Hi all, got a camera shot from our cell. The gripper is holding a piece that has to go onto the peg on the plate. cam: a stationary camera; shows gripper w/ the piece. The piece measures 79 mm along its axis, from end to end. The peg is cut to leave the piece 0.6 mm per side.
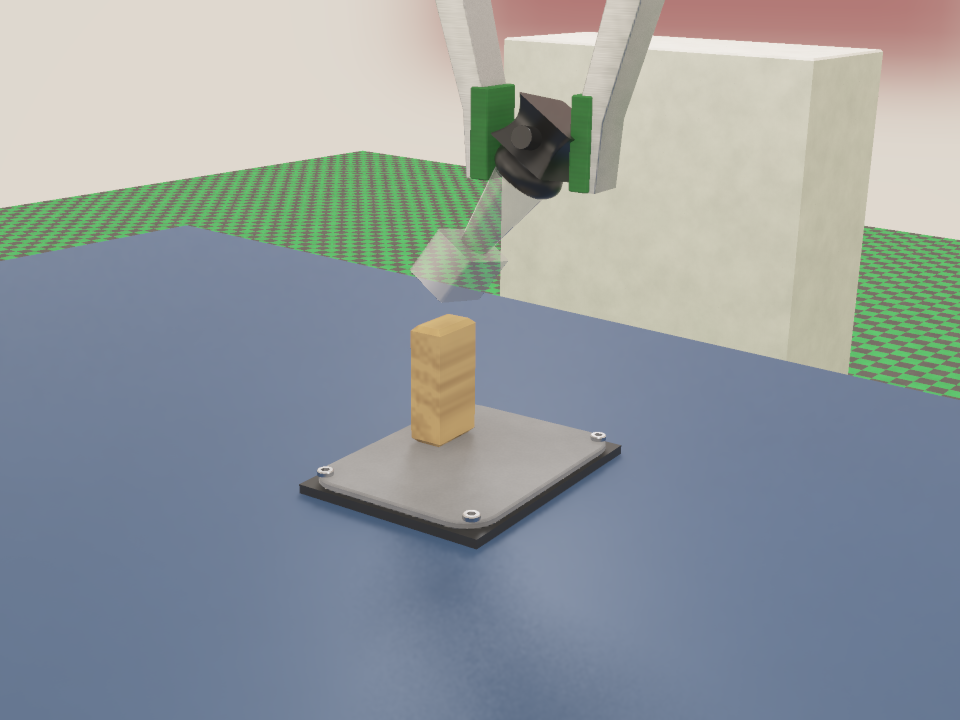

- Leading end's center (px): (444, 285)
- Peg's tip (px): (443, 321)
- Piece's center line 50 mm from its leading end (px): (520, 182)
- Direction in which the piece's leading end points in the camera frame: [-0.56, 0.73, 0.40]
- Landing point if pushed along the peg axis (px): (444, 319)

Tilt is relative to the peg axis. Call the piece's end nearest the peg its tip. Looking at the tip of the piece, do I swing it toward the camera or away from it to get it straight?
Toward

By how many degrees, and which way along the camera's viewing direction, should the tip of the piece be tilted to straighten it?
12° toward the camera

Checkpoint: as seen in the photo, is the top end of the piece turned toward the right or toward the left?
right

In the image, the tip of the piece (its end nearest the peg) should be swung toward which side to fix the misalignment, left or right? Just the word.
right

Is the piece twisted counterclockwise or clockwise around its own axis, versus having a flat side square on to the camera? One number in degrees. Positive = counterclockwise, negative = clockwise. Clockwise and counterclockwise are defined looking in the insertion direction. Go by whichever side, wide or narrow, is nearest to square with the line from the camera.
-24

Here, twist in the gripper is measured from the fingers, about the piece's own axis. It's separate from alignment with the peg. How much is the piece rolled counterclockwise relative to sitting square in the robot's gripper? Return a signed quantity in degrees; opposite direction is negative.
4

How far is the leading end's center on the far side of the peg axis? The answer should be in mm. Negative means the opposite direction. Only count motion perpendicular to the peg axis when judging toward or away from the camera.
2.2
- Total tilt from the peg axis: 35°
